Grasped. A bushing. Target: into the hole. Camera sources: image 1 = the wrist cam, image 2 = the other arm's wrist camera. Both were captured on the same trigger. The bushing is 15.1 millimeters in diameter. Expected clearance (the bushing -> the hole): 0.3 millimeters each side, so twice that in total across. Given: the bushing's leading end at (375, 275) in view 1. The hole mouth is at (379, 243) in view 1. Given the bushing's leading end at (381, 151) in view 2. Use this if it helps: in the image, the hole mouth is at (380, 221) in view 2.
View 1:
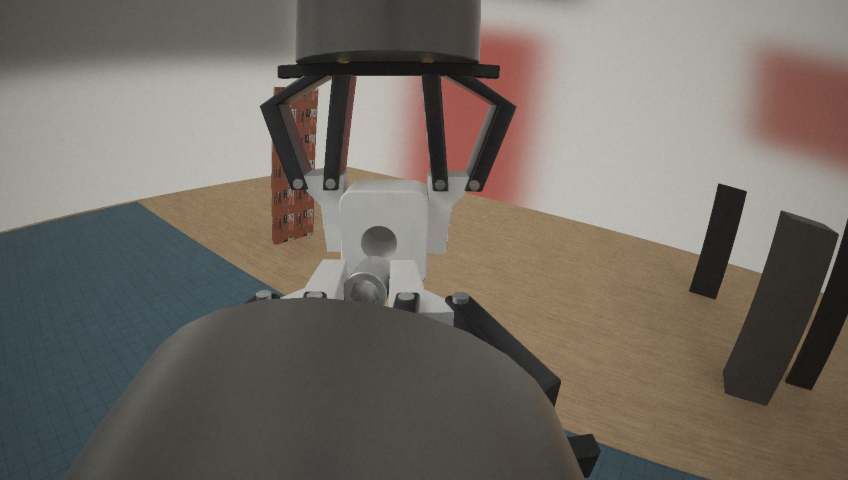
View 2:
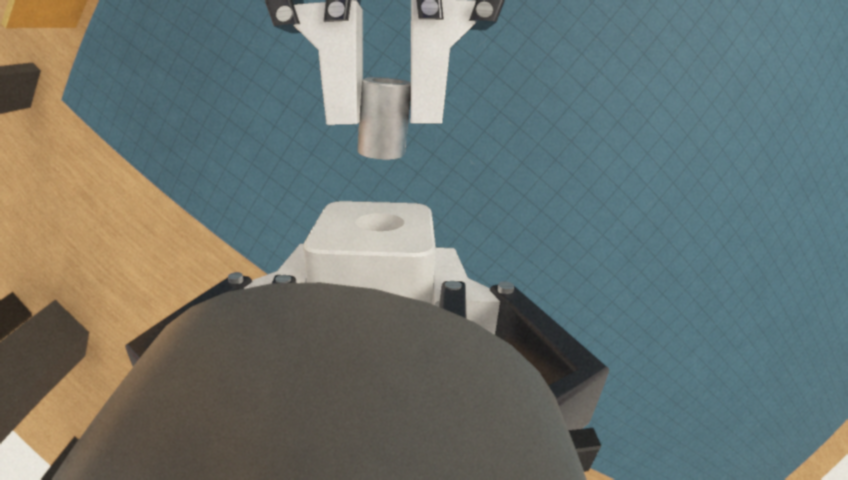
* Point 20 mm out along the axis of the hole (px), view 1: (374, 259)
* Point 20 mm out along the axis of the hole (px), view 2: (380, 160)
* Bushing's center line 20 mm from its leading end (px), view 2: (386, 88)
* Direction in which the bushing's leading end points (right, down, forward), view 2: [-0.11, 0.87, 0.48]
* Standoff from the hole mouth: 21.7 mm
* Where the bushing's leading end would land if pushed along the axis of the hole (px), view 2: (380, 215)
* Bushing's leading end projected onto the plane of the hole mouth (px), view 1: (379, 255)
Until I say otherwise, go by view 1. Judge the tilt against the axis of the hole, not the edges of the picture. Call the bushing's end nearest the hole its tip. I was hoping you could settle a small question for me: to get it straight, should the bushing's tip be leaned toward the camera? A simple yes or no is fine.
Yes
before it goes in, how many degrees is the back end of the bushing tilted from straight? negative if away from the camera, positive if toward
+5°
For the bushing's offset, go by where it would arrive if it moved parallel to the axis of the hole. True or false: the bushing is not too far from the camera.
False
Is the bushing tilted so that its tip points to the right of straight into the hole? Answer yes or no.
yes
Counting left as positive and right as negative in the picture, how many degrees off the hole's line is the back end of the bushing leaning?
5°
